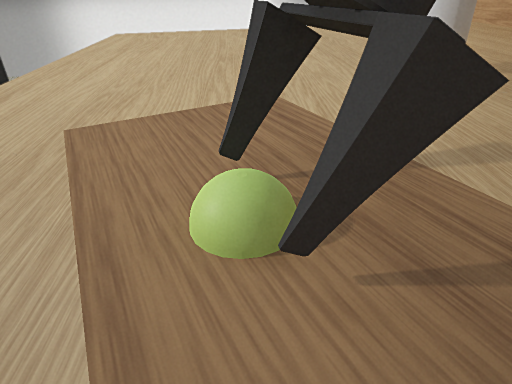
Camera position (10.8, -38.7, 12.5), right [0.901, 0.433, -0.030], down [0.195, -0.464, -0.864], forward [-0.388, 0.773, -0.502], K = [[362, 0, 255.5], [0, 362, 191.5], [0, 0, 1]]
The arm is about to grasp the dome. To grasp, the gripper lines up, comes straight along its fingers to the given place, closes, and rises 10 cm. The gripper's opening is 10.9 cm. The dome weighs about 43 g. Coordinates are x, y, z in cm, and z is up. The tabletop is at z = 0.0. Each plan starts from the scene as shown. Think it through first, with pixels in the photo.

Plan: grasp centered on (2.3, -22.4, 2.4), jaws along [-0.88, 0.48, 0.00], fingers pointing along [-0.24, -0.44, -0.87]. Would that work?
Open fingertips: (205, 153) and (317, 227)
Their height above the table: 2.4 cm
Way in: clear.
The fingers overlap it by 0.8 cm from their tips.
They meet a corner or a slope.
That's too steep for friction to hold.
Answer: No.

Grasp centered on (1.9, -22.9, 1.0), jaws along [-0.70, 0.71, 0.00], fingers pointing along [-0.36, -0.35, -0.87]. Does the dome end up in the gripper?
Open fingertips: (218, 169) and (274, 266)
Their height above the table: 1.0 cm
Way in: clear.
The fingers overlap it by 2.5 cm from their tips.
Width at the pads: 6.2 cm
Once gripped, the pads press on it about 15° from head-on.
Weight: about 43 g
Center of mass: (243, 205)
The pads can hold that.
Answer: Yes.
